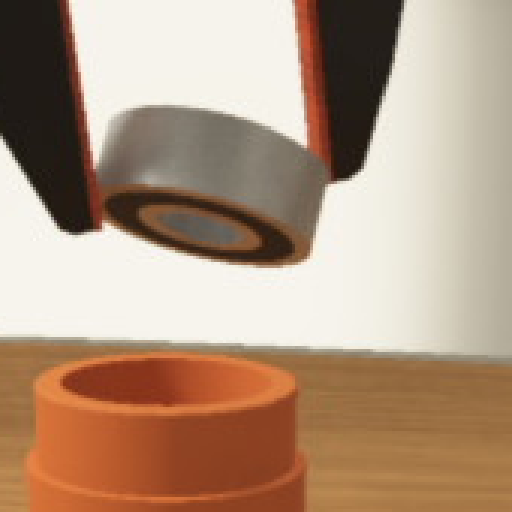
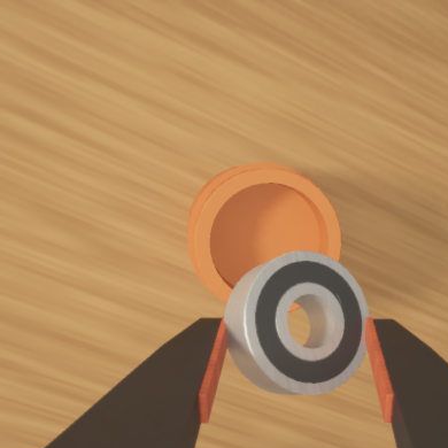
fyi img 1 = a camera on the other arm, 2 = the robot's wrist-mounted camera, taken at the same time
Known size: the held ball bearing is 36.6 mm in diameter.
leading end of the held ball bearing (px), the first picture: [199, 228]
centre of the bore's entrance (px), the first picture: [166, 380]
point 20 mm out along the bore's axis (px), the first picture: [166, 268]
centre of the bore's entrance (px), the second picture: [270, 243]
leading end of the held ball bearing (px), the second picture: [287, 326]
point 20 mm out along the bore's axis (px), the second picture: [280, 250]
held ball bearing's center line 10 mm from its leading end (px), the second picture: [305, 322]
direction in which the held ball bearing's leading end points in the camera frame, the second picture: [-0.52, 0.16, 0.84]
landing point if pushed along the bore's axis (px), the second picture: [272, 304]
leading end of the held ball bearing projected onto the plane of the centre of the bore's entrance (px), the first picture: [197, 406]

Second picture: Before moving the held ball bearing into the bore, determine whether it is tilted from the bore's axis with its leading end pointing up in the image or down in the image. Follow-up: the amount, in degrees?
18° down

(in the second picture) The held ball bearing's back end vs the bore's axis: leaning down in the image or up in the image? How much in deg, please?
18° up

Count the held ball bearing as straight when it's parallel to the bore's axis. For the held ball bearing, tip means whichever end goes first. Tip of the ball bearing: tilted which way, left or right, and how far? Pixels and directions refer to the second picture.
18° to the left

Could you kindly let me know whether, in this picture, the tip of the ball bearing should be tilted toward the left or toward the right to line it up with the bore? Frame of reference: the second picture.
The tip should be tilted toward the right.

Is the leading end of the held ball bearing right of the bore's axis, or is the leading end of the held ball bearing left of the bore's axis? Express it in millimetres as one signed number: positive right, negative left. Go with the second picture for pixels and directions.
0.3

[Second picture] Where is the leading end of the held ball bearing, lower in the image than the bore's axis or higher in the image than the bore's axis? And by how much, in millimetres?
19.6 mm lower

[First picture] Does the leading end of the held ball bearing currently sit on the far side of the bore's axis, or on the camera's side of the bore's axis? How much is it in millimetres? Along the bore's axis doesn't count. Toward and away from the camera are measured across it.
18.9 mm to the camera's side
